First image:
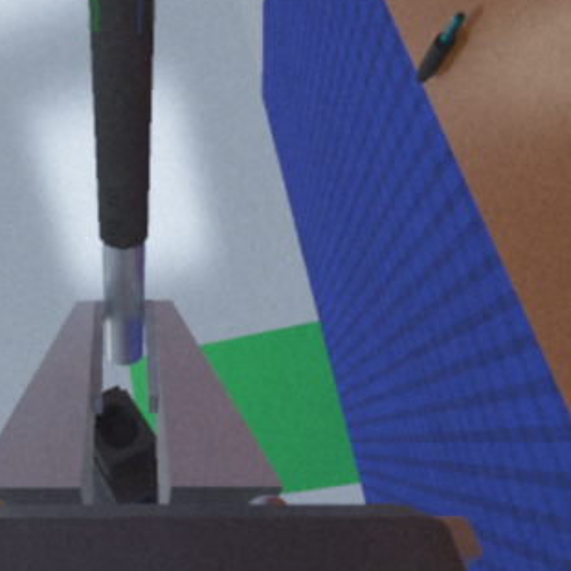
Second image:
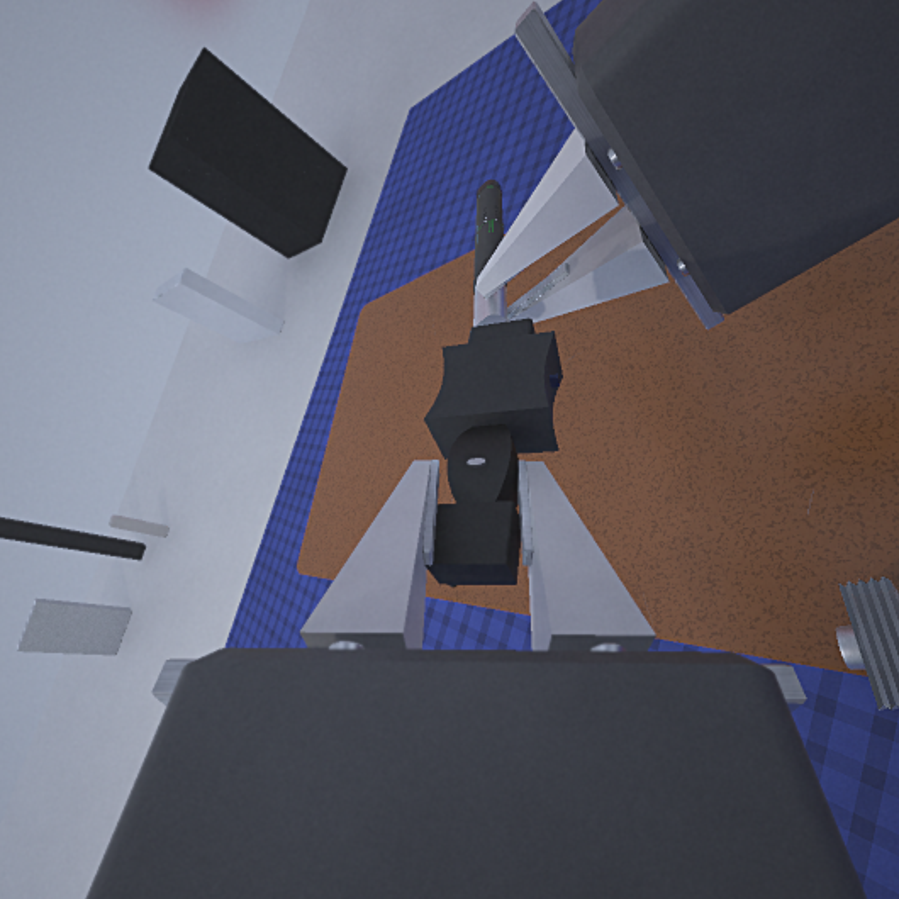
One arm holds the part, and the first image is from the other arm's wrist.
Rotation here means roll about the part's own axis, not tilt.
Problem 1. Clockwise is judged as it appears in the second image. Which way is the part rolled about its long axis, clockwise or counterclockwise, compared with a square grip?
counterclockwise
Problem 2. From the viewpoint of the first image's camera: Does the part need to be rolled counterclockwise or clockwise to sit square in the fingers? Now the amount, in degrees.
counterclockwise, 16 degrees
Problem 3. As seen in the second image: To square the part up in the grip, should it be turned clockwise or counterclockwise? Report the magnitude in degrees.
clockwise, 16 degrees
